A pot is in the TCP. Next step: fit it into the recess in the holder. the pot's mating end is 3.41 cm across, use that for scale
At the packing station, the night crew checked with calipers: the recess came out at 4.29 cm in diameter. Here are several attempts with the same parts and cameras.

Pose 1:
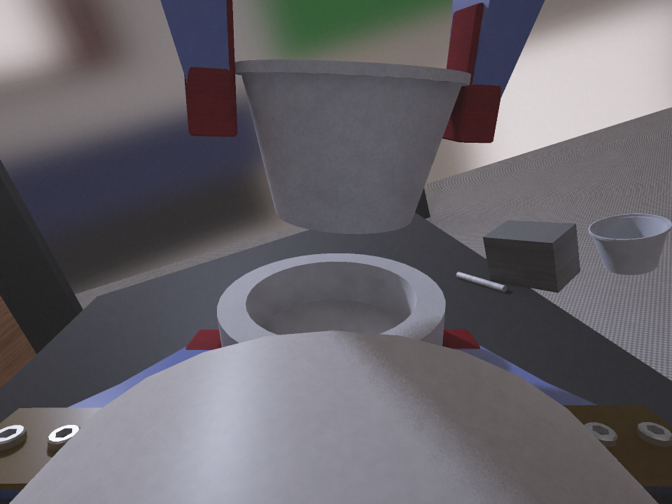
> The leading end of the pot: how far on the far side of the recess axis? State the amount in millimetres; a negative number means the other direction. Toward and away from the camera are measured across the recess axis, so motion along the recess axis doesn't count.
6.5
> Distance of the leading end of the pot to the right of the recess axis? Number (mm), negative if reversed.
3.8

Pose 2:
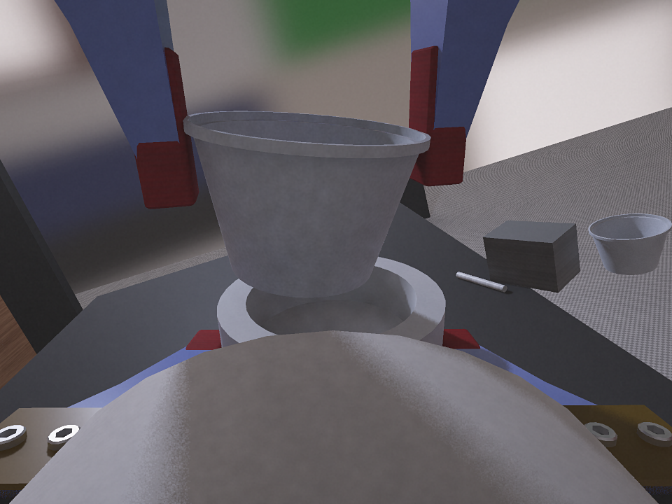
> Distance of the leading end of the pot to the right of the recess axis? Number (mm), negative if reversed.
-6.7

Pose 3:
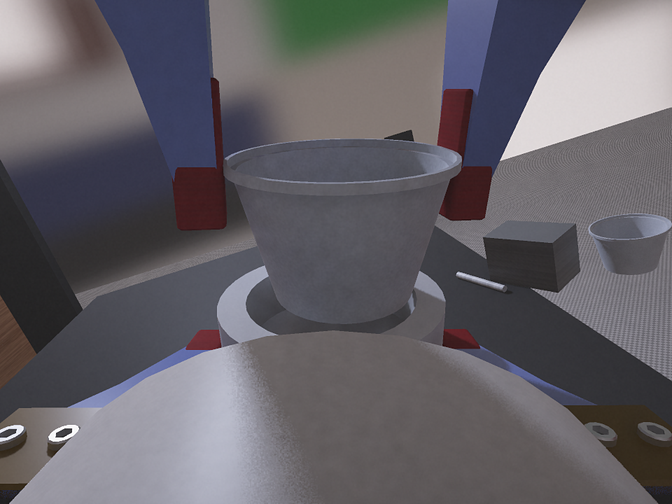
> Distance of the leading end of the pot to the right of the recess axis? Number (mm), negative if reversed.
3.1

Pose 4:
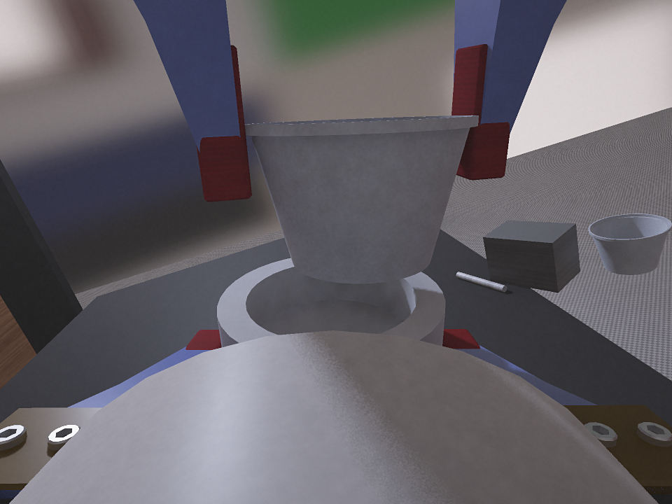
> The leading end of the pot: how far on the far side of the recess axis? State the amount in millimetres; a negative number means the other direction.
2.0
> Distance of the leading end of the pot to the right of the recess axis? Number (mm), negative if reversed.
7.7

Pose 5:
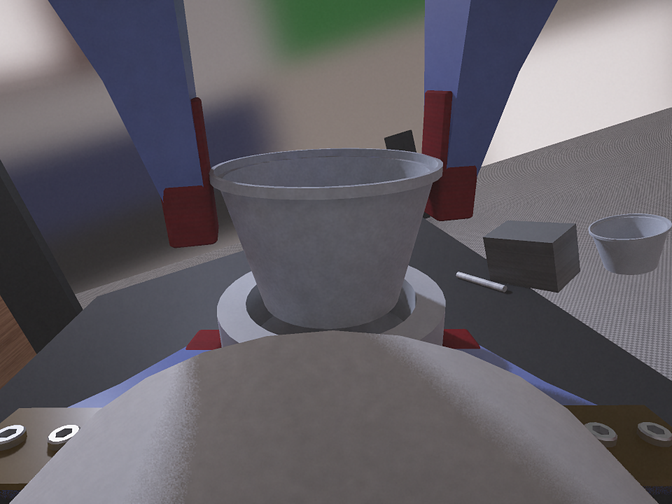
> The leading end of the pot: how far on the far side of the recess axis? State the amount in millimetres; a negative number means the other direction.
0.2
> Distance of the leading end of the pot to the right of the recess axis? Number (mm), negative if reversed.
0.0

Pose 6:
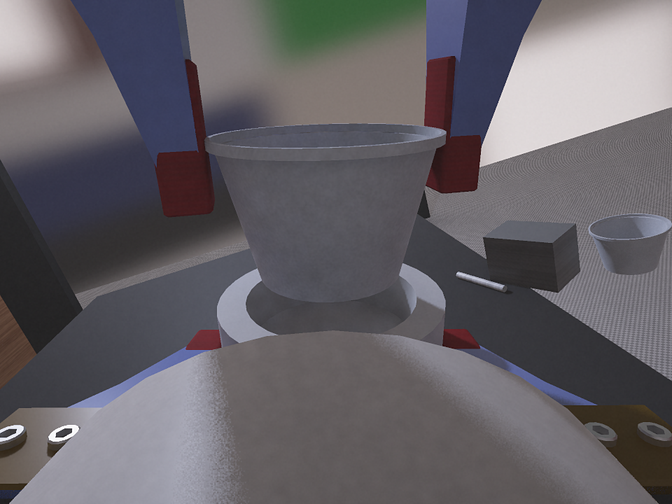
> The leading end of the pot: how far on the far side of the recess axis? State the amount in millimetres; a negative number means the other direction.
0.0
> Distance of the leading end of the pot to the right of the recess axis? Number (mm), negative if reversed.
0.0
